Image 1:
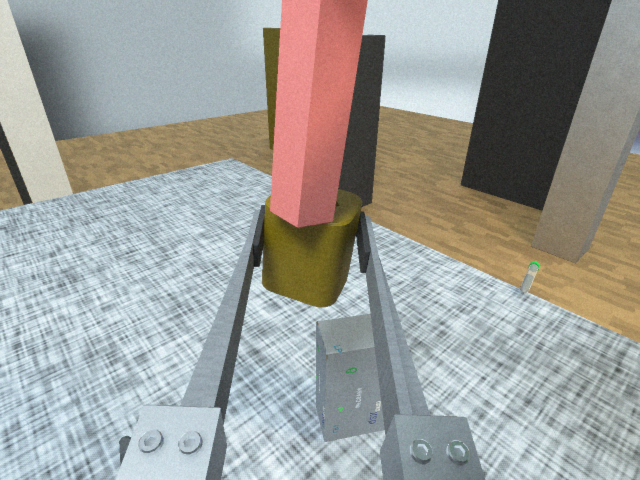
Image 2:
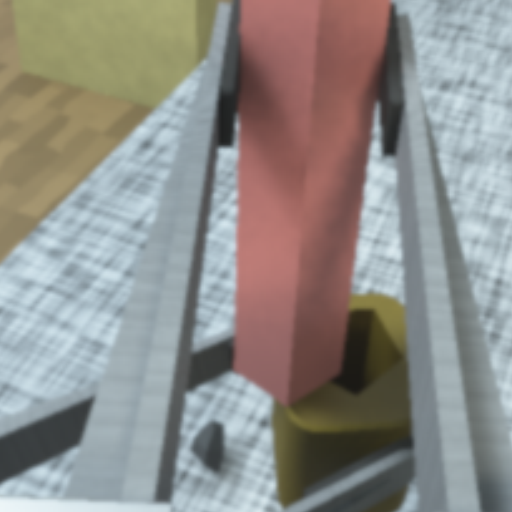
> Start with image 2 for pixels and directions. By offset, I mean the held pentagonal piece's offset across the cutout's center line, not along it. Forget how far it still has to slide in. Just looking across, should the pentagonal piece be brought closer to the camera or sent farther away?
farther away

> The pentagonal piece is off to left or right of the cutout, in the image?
Left

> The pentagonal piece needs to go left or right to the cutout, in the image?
Right

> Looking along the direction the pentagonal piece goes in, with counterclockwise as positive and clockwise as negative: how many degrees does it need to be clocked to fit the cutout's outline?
5°

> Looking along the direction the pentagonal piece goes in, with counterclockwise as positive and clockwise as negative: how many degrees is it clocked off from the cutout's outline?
-5°

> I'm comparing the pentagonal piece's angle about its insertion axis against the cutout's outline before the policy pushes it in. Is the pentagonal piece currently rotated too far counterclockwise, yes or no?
No.
